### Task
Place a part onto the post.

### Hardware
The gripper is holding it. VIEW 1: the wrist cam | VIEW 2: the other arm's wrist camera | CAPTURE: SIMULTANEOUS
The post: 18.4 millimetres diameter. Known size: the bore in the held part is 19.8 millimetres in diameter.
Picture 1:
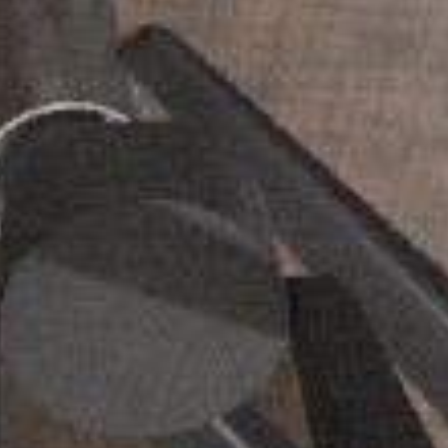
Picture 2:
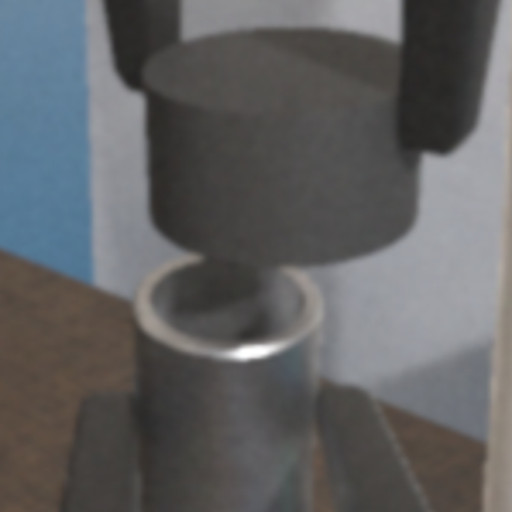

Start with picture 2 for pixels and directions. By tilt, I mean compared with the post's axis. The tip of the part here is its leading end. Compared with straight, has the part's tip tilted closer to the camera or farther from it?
Closer to the camera.
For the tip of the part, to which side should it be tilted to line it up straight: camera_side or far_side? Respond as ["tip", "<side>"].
["tip", "far_side"]
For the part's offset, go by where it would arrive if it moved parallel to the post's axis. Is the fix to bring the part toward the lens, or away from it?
Away from the lens, 1.3 mm.
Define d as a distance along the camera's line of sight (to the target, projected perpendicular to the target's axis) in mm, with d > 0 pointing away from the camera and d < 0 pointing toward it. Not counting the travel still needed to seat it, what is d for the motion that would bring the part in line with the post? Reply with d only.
1.3
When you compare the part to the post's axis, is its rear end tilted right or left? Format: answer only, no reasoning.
Left
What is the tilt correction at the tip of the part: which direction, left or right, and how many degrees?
Left, 2°
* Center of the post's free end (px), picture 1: [66, 185]
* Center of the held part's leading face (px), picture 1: [133, 235]
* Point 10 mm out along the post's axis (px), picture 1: [80, 248]
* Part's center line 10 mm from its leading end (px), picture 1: [141, 297]
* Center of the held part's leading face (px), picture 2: [282, 211]
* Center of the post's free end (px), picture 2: [227, 298]
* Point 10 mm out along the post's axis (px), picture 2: [229, 209]
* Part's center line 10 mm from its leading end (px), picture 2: [282, 108]
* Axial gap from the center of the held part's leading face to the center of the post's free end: 10.6 mm
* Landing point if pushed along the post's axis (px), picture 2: [277, 307]
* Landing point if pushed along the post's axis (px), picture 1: [115, 169]
